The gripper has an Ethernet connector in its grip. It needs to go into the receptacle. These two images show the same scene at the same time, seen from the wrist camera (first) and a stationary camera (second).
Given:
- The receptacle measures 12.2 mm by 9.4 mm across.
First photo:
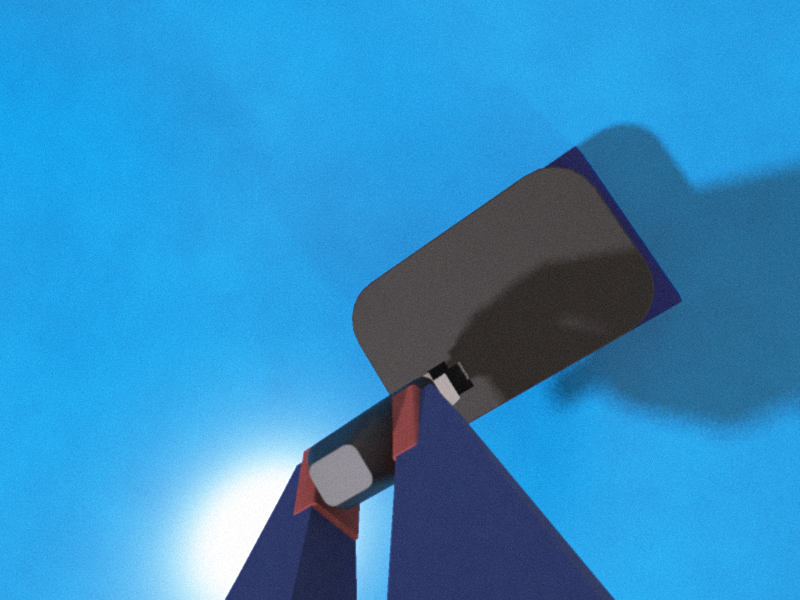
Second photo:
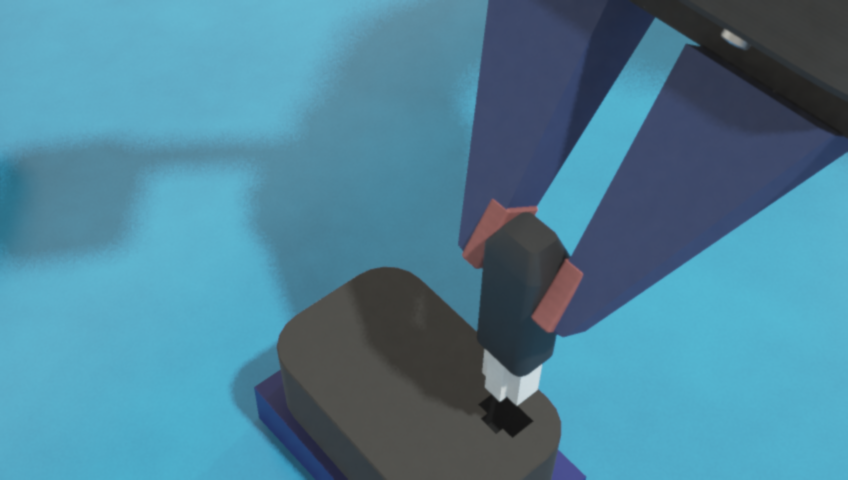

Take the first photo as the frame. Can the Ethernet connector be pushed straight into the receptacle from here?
Yes. It's lined up and straight, so slide it straight in.
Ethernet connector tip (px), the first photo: (432,397)
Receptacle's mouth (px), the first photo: (447,385)
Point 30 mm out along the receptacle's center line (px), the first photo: (412,414)
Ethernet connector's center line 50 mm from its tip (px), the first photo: (349,467)
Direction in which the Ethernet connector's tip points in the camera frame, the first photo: [0.31, -0.06, 0.95]
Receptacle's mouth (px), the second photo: (505,412)
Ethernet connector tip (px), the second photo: (509,381)
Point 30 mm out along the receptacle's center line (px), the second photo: (515,343)
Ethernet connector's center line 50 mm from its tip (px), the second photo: (528,243)
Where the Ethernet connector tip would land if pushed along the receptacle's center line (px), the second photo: (505,412)
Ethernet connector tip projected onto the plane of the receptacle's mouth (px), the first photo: (447,385)
